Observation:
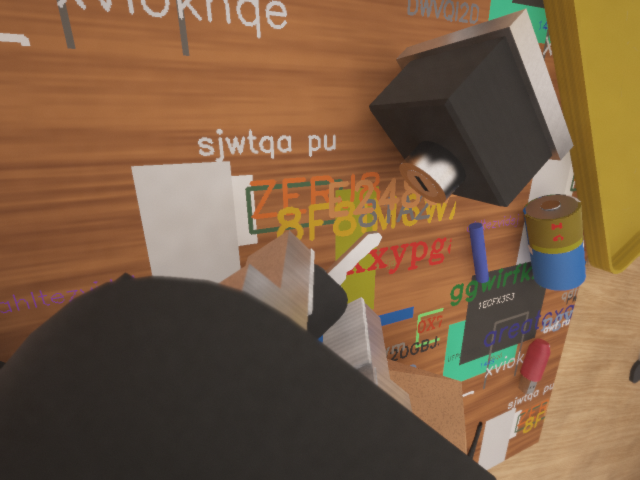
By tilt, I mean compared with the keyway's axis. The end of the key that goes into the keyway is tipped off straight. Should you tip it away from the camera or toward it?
away
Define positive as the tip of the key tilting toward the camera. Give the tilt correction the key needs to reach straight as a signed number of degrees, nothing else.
-3
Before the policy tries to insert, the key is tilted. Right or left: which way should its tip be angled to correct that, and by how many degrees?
Left, 4 degrees
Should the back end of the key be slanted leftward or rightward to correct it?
It should be slanted rightward.
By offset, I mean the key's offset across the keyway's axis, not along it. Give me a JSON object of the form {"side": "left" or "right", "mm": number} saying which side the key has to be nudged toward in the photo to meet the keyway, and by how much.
{"side": "left", "mm": 0.6}
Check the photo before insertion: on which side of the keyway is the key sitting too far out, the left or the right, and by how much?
The right, 0.6 mm
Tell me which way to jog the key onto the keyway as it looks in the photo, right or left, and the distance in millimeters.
Left, 0.6 millimeters
